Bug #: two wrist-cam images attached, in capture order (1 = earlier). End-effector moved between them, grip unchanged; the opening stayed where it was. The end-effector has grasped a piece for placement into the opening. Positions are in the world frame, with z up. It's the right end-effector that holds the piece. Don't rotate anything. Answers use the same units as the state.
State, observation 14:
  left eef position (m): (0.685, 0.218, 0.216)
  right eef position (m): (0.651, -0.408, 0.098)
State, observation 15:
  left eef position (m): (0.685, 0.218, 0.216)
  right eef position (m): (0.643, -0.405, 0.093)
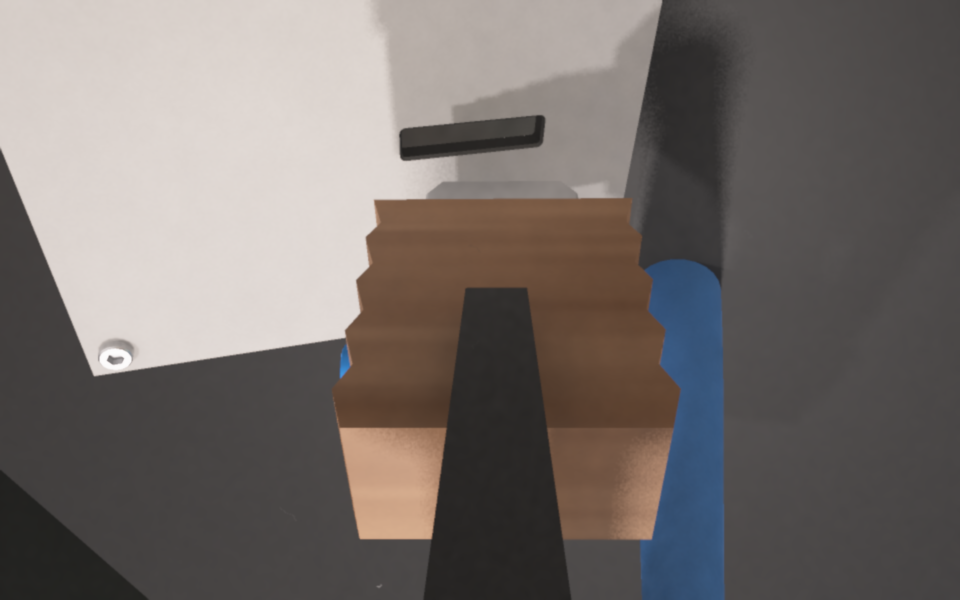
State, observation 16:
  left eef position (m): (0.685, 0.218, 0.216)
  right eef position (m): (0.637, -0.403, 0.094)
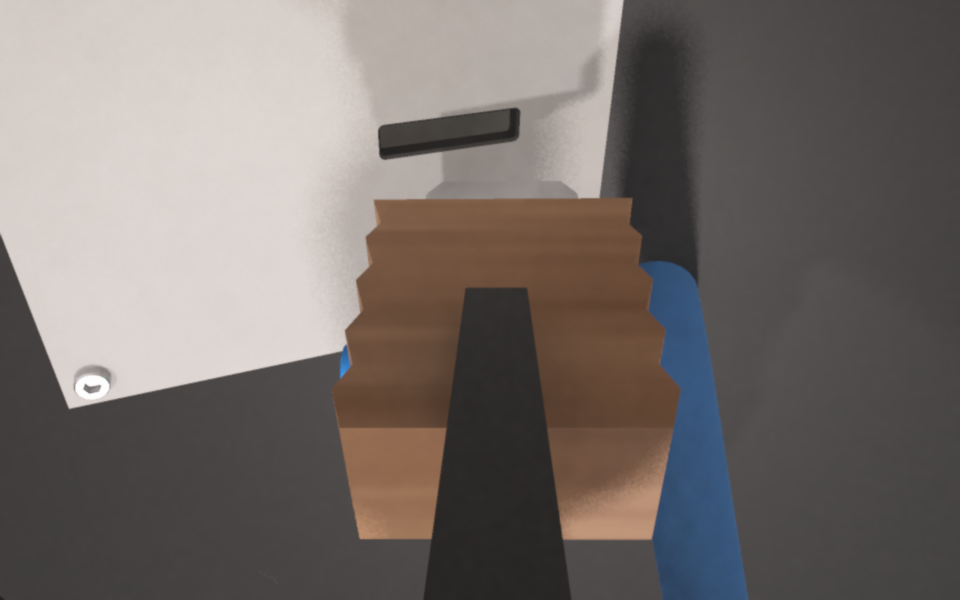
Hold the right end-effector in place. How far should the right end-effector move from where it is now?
(0.000, 0.000, 0.000)
